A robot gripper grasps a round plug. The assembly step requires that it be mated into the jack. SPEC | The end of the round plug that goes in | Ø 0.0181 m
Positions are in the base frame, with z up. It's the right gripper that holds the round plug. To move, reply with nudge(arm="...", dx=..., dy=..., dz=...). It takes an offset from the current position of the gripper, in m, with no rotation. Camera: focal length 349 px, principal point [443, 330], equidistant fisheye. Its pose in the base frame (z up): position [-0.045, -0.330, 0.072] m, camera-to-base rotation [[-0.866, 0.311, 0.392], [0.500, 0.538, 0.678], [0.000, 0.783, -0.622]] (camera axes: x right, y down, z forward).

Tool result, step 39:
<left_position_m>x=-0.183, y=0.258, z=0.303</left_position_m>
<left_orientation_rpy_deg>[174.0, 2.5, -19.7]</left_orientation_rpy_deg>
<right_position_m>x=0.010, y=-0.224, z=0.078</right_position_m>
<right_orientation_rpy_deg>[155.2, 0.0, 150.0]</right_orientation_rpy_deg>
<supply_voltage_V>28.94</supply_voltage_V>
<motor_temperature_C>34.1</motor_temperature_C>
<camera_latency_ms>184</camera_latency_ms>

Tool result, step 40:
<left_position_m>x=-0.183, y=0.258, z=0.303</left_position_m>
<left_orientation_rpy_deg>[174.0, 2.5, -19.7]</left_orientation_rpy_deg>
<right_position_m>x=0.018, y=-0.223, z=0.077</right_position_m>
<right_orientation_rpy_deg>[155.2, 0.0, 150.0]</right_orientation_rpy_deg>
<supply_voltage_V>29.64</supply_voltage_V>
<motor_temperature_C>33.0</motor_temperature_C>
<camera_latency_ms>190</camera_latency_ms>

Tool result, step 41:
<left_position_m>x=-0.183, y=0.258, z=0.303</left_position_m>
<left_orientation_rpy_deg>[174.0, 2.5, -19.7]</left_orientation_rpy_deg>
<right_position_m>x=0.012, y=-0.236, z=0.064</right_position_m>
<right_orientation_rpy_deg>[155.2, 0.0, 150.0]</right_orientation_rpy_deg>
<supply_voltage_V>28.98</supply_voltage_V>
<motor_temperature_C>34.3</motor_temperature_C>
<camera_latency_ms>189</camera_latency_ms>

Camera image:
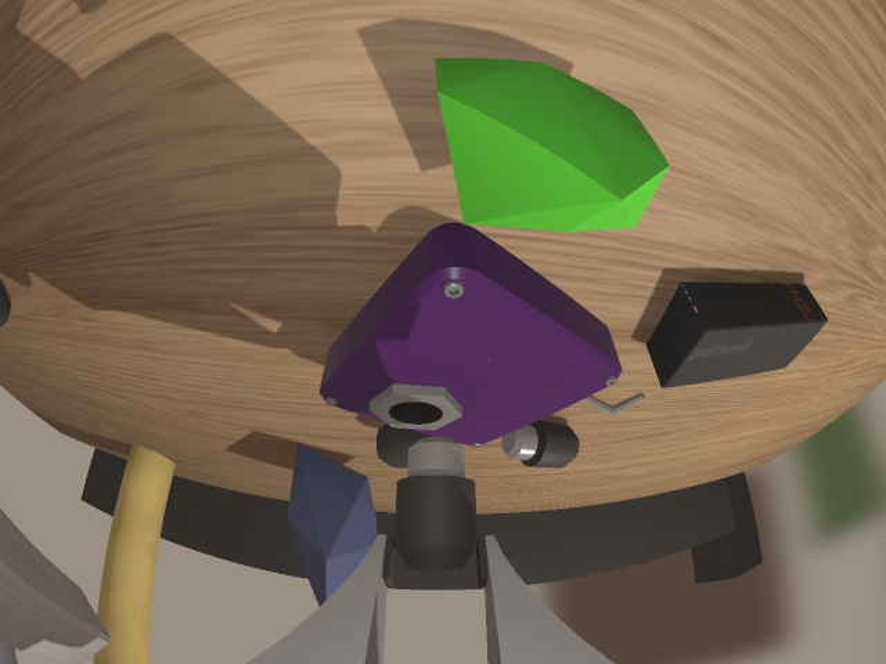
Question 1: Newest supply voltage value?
28.98 V

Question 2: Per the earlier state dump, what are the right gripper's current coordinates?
x=0.012, y=-0.236, z=0.064
